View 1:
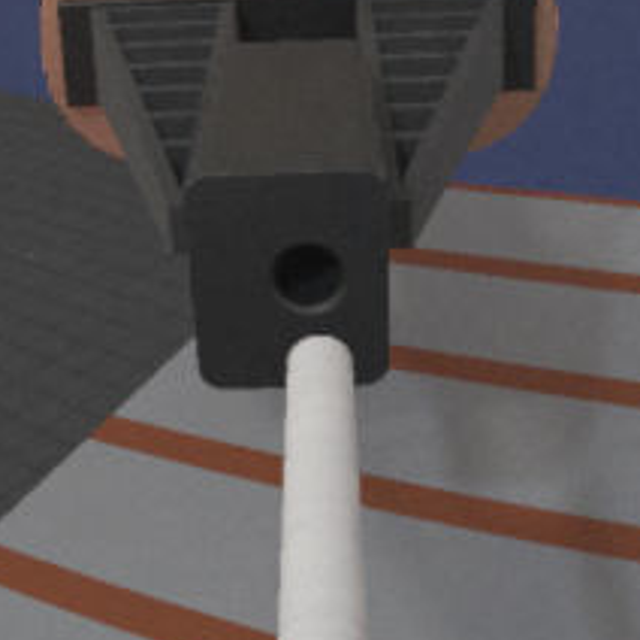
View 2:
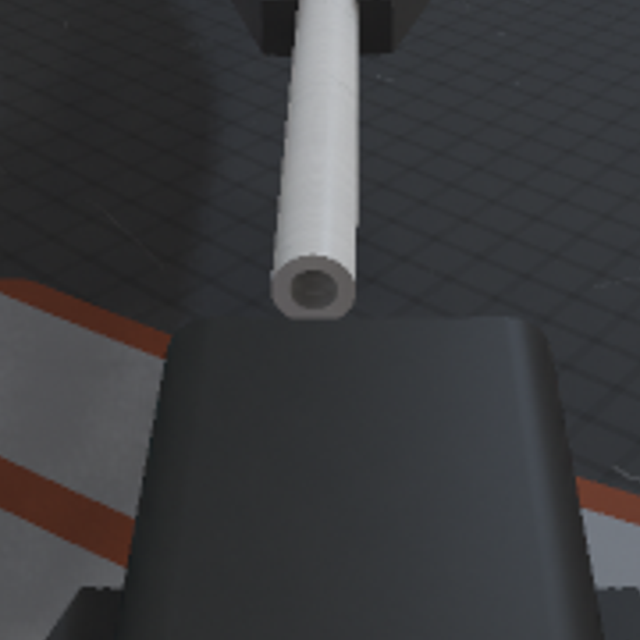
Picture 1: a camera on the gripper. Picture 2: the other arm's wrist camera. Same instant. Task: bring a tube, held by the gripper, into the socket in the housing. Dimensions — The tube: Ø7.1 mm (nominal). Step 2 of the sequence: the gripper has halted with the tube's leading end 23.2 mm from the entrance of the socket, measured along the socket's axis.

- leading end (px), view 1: x=319, y=364
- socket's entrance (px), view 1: x=308, y=278
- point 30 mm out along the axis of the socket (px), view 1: x=307, y=402
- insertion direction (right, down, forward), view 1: [0.01, -0.33, 0.95]
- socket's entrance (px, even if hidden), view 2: x=325, y=482
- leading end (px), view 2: x=313, y=290
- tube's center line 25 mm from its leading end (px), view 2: x=320, y=146
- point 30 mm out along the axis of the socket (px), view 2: x=332, y=253
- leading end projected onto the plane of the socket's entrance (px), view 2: x=304, y=474
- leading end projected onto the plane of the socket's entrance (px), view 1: x=318, y=272
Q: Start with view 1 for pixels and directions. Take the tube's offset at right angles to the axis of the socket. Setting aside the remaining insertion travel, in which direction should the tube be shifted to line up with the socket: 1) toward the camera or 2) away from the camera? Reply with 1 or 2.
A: 2
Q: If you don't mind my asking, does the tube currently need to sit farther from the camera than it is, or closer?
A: farther
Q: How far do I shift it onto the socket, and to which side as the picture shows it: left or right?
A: 1.4 mm to the left
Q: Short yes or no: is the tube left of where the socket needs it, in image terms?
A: No
